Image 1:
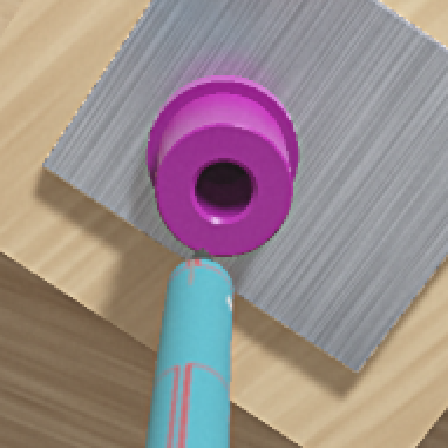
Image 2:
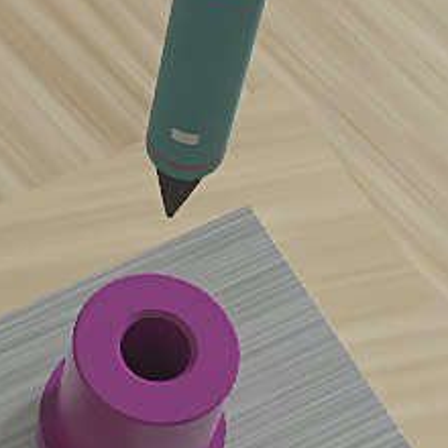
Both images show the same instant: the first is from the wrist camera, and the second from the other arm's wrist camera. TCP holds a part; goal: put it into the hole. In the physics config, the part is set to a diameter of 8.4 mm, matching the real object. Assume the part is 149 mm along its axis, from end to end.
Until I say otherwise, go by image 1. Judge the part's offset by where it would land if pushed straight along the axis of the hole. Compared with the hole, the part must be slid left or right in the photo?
Right
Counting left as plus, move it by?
-3 mm
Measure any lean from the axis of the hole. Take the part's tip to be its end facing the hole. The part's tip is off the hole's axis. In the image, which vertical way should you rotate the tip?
Down
